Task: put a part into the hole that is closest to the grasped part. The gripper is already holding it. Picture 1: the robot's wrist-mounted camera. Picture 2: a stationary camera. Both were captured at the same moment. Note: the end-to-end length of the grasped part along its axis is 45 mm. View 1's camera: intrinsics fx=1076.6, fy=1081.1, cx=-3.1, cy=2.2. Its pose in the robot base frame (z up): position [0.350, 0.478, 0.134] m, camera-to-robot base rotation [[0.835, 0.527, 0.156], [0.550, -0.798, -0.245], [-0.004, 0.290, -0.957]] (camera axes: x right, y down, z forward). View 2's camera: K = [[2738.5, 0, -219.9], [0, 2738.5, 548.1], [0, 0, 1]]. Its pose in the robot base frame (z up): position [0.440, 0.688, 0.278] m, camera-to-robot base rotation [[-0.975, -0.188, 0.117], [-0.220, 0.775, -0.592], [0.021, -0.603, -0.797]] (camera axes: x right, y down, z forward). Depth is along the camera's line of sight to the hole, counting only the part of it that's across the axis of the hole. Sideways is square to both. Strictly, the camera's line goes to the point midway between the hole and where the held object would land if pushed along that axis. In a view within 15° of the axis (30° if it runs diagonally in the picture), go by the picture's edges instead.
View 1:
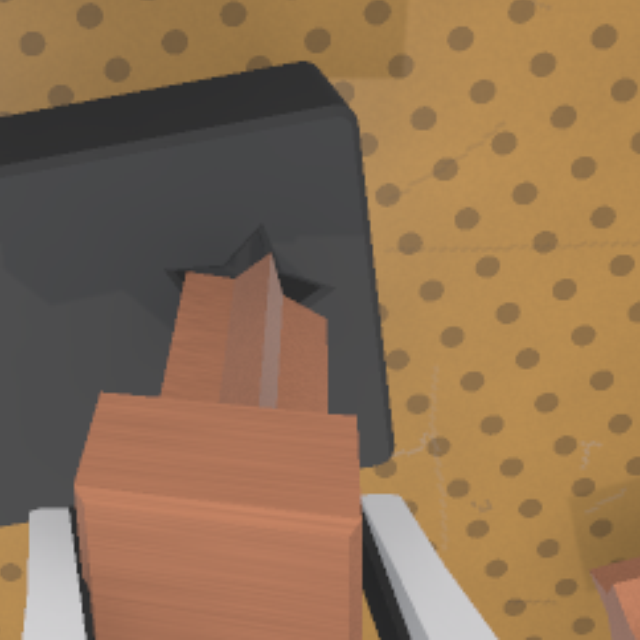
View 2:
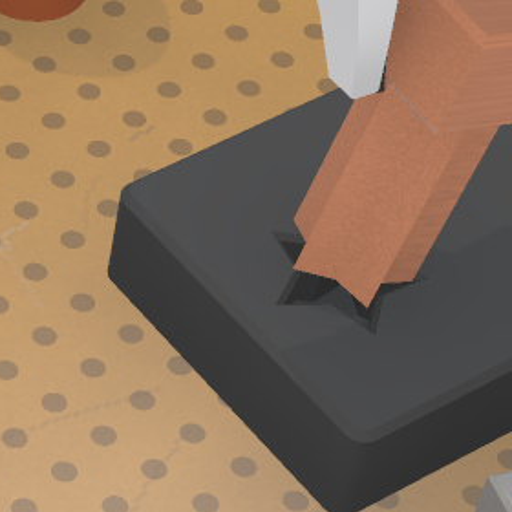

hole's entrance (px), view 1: [245, 303]
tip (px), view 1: [249, 313]
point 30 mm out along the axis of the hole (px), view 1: [311, 475]
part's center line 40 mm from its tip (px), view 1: [222, 572]
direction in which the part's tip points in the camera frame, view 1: [0.27, -0.31, 0.91]
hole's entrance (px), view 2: [343, 272]
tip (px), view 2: [346, 260]
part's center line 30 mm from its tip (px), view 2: [445, 77]
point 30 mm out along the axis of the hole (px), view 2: [388, 103]
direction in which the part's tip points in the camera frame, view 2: [-0.26, 0.68, 0.69]
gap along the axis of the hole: 2.2 mm
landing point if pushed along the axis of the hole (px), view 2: [343, 272]
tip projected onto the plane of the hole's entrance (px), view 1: [245, 303]

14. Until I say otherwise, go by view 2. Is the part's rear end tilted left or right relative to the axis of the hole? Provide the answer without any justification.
right

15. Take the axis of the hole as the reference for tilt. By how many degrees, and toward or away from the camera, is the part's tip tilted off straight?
11 degrees, toward the camera.

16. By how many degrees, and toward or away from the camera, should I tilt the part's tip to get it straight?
11 degrees, away from the camera.

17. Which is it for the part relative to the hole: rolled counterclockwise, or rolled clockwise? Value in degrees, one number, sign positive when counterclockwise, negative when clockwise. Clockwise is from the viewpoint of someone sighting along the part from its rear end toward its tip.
-6
